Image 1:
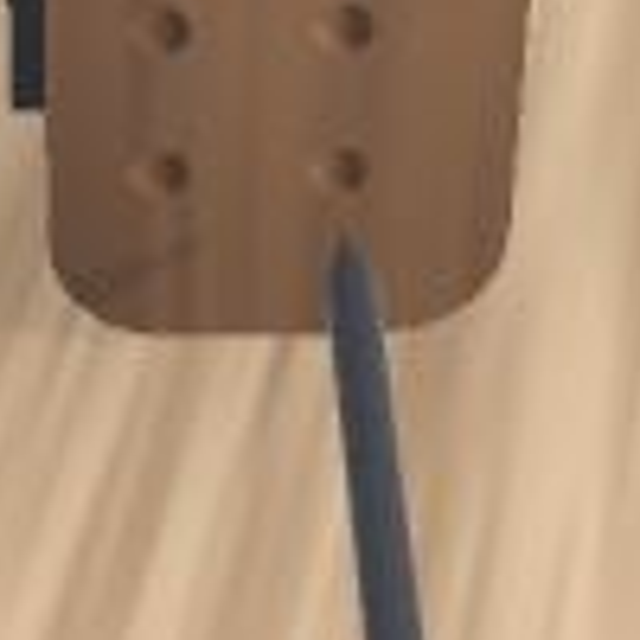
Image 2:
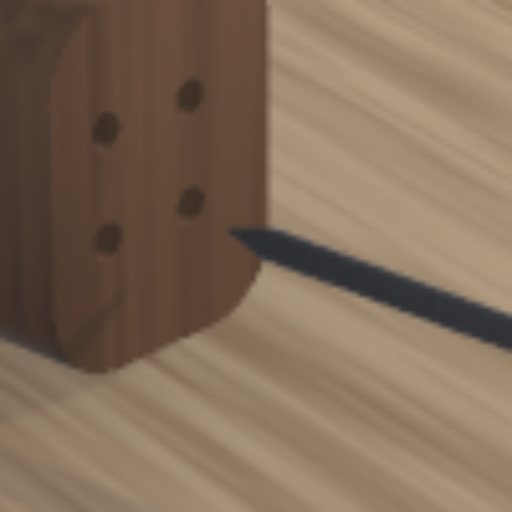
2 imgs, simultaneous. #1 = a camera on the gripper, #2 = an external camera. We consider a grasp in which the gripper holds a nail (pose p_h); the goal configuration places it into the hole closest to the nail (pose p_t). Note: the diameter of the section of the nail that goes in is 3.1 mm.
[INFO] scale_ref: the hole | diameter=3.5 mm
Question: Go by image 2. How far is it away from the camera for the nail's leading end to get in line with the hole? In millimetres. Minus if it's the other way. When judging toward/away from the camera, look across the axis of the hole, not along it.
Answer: -0.6
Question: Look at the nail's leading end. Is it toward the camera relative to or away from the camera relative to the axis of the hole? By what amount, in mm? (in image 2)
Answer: away, 0.6 mm
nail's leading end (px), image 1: (344, 234)
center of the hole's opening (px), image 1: (338, 170)
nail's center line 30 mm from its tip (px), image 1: (389, 606)
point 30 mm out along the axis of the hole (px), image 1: (382, 527)
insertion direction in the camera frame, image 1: [-0.01, -0.61, 0.79]
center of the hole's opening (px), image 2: (190, 204)
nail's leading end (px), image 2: (229, 229)
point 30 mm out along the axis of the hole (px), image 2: (441, 297)
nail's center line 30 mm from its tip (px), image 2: (482, 323)
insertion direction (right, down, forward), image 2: [-0.83, -0.28, 0.48]
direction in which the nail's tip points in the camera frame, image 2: [-0.83, -0.28, 0.48]
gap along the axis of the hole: 4.7 mm
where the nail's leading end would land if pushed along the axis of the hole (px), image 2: (190, 215)
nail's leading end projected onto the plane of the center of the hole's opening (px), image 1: (338, 184)
